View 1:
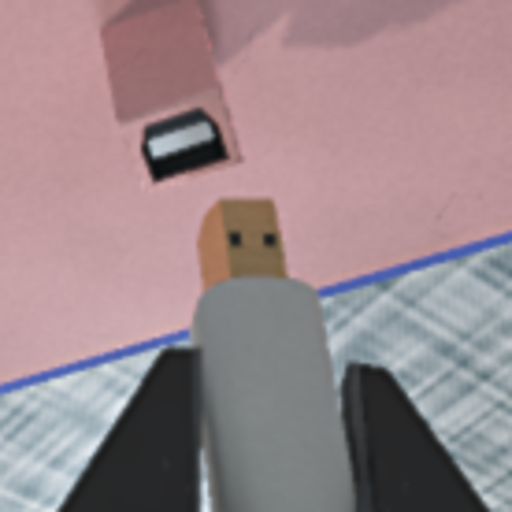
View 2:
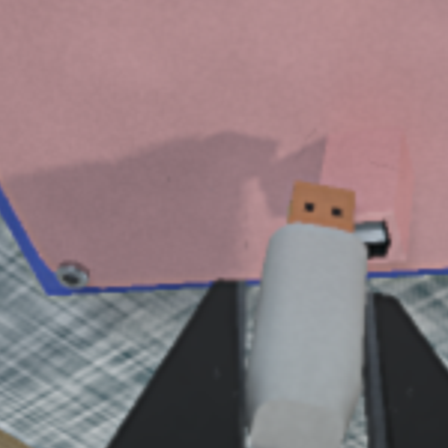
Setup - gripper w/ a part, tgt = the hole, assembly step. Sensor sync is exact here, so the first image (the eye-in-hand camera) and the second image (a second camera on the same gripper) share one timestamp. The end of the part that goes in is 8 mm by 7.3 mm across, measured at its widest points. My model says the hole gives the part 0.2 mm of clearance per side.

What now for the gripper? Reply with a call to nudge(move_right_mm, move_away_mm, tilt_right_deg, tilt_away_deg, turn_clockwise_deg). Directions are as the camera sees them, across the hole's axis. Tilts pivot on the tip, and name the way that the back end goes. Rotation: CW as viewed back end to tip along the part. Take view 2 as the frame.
nudge(6.0, 8.5, -2, 11, -23)
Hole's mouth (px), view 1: (181, 144)
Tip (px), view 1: (239, 219)
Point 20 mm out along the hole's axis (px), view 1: (212, 274)
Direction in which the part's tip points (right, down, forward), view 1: [-0.03, -0.83, 0.56]
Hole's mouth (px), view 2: (360, 241)
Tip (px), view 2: (319, 206)
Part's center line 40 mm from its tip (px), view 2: (298, 421)
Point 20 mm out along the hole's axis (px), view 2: (344, 355)
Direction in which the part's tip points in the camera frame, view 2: [0.20, -0.64, 0.74]
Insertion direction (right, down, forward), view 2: [0.23, -0.76, 0.60]
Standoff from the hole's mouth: 2.5 mm
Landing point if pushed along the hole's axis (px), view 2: (322, 193)
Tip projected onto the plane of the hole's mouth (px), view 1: (235, 204)
